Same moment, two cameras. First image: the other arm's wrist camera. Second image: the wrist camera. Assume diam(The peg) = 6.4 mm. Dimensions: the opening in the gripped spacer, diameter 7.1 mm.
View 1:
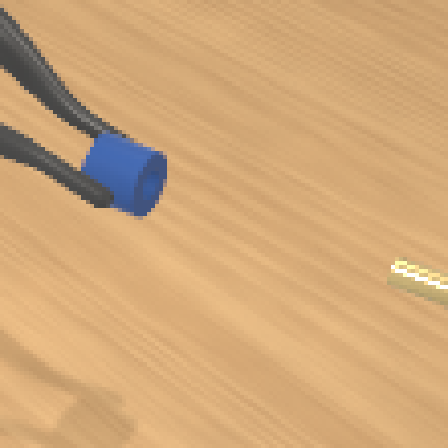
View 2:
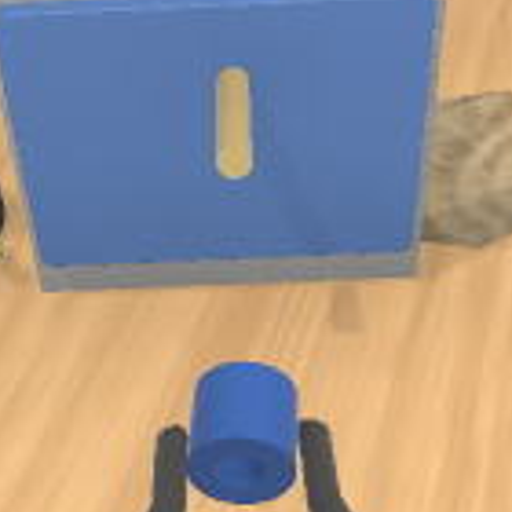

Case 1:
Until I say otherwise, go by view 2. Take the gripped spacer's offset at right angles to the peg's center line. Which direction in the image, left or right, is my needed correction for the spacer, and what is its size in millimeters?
Left, 1.0 mm
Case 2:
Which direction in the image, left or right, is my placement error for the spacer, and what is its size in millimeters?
Right, 1.0 mm
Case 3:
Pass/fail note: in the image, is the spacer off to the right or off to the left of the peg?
Off to the right
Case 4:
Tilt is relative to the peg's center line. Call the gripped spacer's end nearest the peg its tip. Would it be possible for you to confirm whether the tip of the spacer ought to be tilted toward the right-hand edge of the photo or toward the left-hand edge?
It ought to be tilted toward the left-hand edge.
